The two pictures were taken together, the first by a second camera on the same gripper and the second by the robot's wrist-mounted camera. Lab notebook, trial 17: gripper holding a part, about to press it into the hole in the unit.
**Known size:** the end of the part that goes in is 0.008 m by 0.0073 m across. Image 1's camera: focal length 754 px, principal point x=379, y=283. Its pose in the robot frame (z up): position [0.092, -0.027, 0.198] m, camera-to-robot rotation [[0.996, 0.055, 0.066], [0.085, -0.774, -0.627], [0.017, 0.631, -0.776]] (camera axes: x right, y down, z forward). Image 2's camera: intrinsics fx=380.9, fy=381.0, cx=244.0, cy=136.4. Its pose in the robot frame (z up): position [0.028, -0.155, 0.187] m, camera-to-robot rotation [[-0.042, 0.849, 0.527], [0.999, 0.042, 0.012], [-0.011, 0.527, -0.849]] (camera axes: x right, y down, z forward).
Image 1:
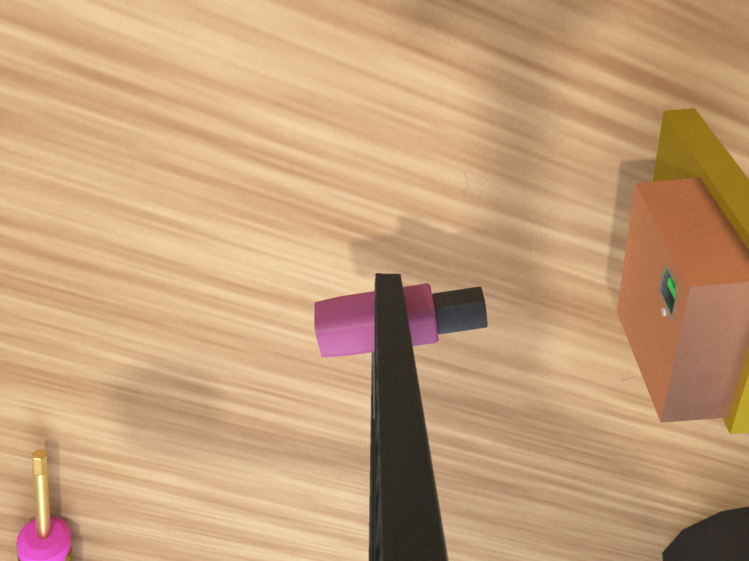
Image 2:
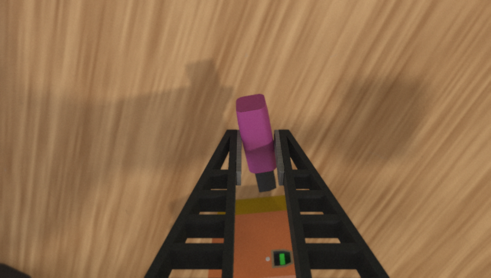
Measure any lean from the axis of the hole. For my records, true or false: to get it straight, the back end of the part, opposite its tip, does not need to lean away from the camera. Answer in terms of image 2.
False
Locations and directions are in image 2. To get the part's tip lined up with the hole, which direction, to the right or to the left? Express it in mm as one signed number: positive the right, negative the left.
2.4
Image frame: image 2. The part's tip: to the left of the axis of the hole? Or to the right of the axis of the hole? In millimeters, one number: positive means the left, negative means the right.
2.4
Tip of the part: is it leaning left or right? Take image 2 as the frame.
Right.
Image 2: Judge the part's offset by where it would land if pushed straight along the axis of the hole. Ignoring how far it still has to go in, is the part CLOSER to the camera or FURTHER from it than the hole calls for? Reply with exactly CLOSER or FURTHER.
FURTHER
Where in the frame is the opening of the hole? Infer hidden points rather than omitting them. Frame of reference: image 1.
x=668, y=289
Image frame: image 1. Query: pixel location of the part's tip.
x=484, y=305
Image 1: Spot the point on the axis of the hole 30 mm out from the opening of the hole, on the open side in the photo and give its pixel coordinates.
x=538, y=300
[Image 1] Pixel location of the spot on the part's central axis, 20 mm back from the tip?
x=401, y=317
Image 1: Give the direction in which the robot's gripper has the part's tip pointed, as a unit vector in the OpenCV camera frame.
[0.99, -0.15, -0.05]
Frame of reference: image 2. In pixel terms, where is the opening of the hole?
x=282, y=257
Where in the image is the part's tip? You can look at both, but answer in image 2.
x=267, y=185
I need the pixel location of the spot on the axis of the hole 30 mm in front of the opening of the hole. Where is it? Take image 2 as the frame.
x=276, y=210
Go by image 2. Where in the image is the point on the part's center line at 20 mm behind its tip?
x=259, y=147
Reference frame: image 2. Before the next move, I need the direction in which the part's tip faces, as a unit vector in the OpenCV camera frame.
[0.19, 0.81, 0.55]
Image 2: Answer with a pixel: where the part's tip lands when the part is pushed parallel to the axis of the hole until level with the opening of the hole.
x=276, y=254
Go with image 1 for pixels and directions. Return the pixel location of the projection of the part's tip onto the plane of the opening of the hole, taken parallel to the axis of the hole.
x=663, y=290
